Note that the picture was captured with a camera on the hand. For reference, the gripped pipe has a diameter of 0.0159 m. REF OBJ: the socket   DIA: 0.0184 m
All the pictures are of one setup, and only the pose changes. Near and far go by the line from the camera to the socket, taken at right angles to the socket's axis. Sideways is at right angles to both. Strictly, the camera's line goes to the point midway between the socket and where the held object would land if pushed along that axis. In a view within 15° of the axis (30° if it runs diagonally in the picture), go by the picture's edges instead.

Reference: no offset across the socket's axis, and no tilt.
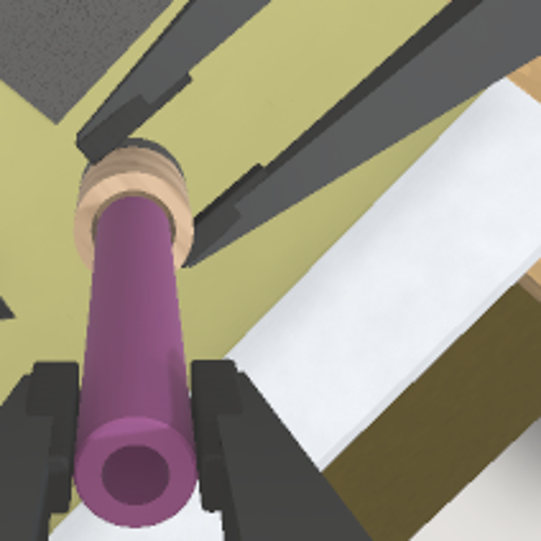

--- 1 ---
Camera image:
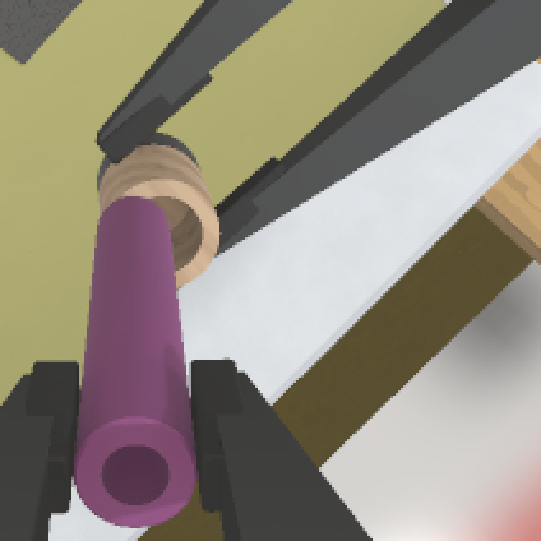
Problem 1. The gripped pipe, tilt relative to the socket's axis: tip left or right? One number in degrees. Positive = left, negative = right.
-2
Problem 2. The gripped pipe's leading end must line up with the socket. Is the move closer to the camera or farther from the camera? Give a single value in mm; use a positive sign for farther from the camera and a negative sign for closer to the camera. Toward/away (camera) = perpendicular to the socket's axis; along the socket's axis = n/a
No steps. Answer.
3.7
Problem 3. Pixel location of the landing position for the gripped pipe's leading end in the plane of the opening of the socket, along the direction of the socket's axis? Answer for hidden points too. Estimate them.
(132, 225)

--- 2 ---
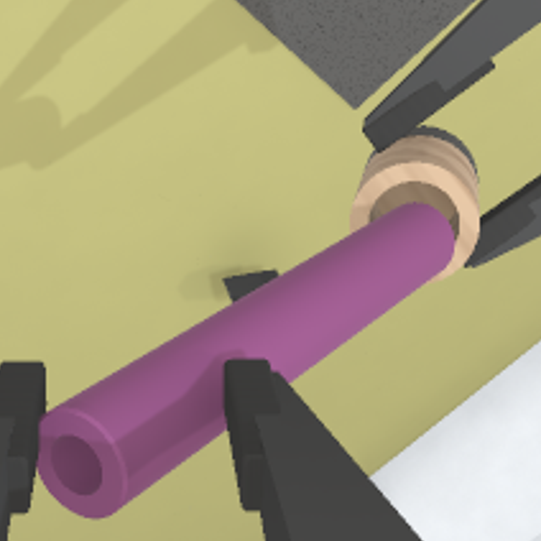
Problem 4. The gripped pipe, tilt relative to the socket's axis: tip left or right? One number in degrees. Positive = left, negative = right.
-21
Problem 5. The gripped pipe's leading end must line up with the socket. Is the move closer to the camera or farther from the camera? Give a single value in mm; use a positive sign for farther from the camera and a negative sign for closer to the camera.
-2.2
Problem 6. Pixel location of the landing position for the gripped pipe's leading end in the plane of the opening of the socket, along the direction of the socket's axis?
(417, 236)

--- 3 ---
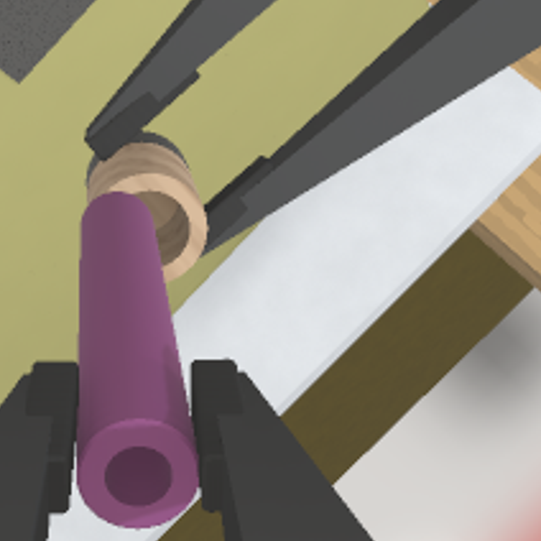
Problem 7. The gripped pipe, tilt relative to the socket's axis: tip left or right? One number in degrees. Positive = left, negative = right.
-1
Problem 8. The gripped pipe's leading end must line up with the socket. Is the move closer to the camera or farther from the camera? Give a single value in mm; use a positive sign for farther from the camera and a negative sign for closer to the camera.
3.7
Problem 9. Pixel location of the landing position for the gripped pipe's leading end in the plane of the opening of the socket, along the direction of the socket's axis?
(116, 220)

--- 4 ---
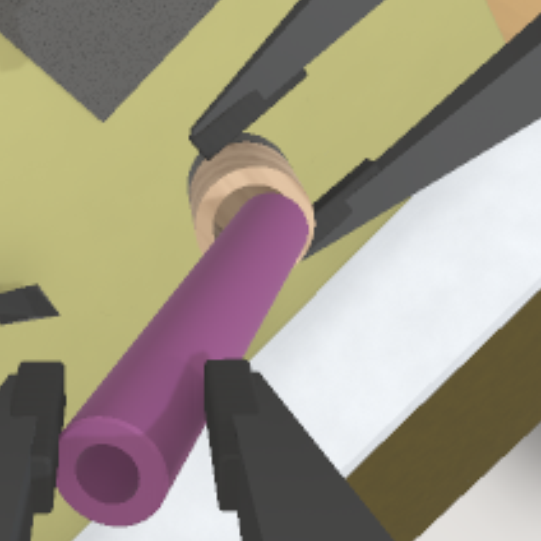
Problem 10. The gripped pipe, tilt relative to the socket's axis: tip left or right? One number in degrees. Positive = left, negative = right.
-16
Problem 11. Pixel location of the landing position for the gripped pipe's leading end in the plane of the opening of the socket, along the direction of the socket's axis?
(268, 222)

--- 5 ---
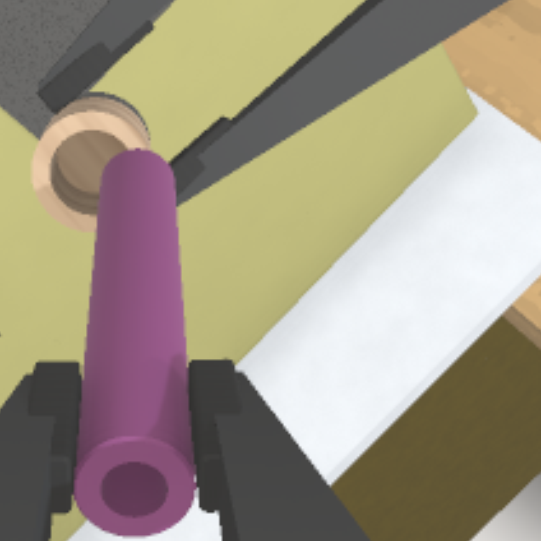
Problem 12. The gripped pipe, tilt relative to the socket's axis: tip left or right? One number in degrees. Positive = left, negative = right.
-1
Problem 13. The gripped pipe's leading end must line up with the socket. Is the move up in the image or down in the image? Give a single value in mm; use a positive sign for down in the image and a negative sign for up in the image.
-2.2
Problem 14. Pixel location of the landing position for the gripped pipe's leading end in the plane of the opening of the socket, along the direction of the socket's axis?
(137, 182)

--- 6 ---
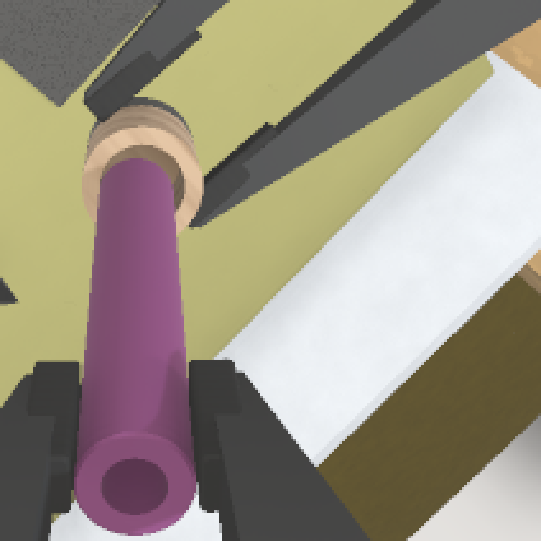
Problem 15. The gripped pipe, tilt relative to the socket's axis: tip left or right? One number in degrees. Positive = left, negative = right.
0
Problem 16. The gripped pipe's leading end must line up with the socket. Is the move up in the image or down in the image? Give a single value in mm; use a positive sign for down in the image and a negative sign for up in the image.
-1.2
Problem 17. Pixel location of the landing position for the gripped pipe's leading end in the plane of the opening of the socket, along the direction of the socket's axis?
(136, 192)

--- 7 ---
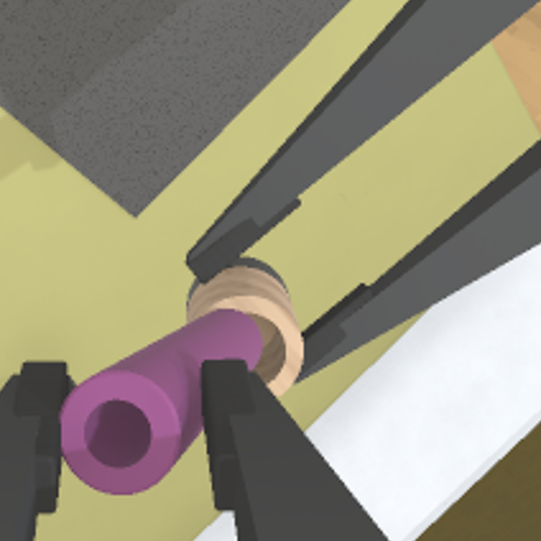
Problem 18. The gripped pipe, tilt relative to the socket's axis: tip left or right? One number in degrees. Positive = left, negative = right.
-7
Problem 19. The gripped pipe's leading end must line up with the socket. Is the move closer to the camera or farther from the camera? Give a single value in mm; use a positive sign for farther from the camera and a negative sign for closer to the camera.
3.1
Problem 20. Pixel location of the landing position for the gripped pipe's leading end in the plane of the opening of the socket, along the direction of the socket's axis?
(226, 341)
